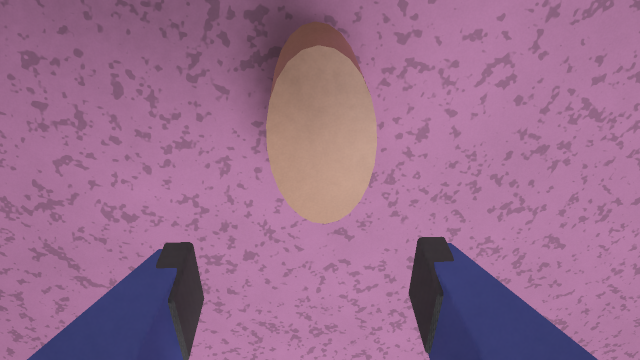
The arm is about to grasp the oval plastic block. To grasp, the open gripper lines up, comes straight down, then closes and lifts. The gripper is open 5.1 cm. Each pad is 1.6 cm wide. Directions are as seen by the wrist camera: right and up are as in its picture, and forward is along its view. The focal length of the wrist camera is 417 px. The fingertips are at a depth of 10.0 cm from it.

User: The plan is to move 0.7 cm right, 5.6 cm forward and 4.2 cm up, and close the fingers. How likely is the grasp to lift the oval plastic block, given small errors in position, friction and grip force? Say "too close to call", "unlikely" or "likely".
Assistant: likely

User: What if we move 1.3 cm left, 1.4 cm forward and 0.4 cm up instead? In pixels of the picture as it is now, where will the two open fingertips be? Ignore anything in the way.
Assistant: (166, 244) and (354, 240)
